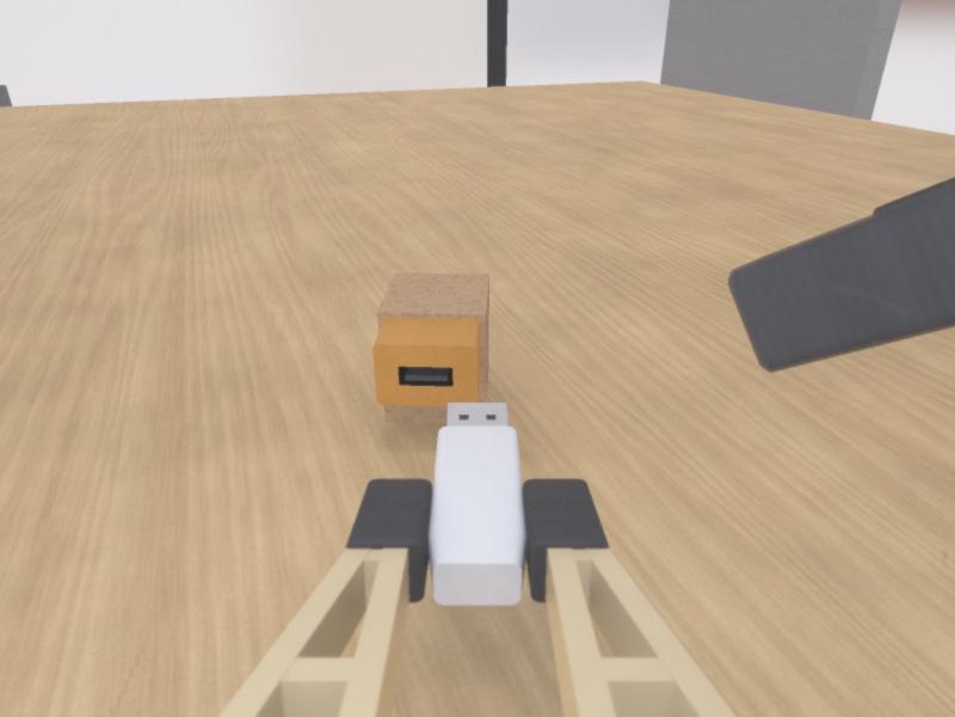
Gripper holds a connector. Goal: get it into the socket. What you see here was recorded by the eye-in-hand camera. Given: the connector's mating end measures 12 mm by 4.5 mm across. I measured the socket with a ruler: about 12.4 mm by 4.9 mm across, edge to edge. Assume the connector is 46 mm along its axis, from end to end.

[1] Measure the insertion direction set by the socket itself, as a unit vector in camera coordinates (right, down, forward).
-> [0.05, -0.46, 0.88]
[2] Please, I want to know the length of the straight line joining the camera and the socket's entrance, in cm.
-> 15.2 cm
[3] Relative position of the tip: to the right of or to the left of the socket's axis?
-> right
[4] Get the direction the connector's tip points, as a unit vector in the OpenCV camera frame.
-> [0.00, -0.46, 0.89]
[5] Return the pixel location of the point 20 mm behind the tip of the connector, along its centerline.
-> (477,471)
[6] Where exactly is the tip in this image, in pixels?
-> (477,411)
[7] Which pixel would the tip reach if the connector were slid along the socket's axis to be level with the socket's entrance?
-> (480,373)
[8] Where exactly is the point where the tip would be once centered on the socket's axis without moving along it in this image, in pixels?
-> (416,414)
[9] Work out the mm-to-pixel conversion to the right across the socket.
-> 4.4
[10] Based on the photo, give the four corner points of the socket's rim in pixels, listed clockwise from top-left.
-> (397,366), (453,367), (453,386), (398,385)
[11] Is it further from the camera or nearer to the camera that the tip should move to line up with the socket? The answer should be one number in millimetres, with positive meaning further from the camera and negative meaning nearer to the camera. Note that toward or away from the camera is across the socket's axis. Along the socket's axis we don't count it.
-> 3
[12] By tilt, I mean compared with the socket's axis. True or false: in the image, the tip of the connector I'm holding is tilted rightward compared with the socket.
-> False
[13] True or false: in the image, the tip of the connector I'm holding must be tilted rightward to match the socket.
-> True
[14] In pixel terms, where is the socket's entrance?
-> (425,376)
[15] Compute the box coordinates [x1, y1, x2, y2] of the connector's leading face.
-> [447, 402, 507, 420]
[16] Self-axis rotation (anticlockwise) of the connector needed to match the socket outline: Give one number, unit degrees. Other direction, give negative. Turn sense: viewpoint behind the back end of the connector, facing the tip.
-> 0
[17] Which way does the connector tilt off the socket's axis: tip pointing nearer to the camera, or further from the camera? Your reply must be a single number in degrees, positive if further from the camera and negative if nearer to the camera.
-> 1
